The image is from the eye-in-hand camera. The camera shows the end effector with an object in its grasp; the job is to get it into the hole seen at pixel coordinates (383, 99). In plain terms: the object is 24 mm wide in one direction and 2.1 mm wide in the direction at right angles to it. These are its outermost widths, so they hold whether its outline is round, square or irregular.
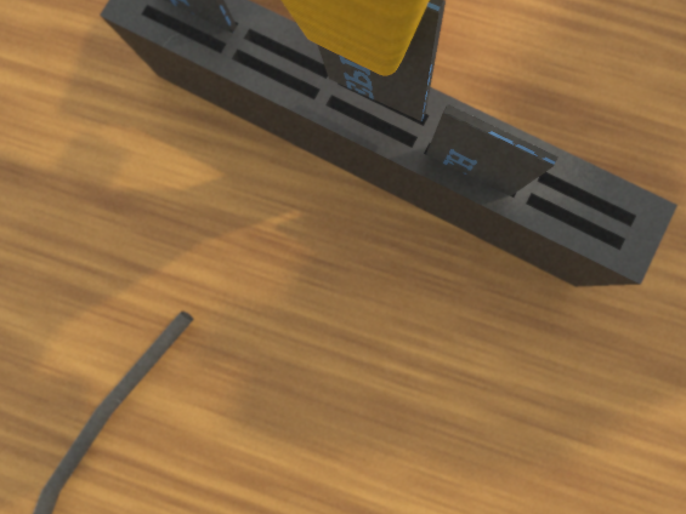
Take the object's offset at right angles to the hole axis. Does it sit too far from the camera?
No.
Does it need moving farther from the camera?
Yes.
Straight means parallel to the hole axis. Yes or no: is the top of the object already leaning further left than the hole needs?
yes
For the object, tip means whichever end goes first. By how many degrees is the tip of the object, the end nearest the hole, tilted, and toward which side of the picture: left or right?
4° to the right
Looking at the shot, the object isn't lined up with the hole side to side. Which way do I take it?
Right
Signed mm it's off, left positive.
1.6 mm
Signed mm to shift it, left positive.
-1.6 mm
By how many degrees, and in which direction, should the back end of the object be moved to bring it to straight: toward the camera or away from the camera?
3°, away from the camera
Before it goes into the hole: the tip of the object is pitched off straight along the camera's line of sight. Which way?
Away from the lens
